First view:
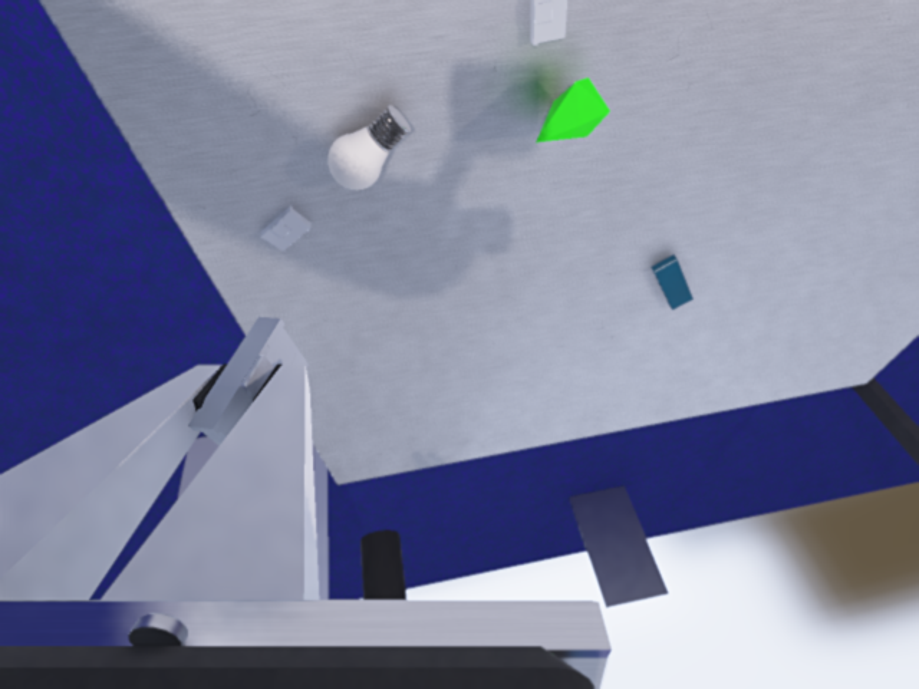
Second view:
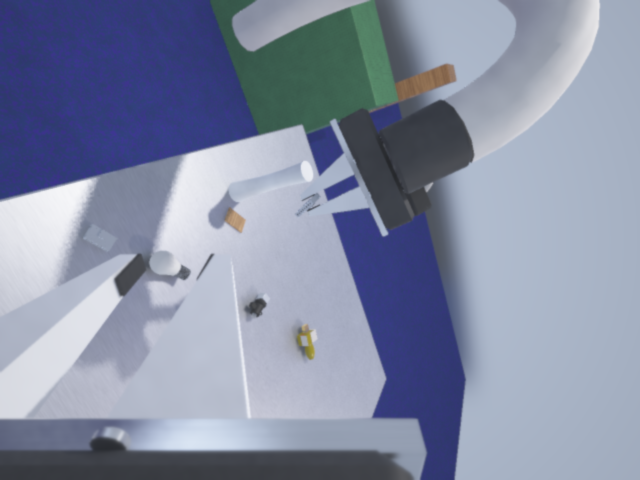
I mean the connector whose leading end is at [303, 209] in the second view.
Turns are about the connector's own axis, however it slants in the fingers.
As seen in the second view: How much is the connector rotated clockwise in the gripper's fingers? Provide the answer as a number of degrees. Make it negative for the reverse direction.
-14
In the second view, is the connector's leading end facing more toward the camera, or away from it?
Toward
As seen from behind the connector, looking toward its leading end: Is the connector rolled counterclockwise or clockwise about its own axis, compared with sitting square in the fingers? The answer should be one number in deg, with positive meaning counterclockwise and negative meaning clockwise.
-14
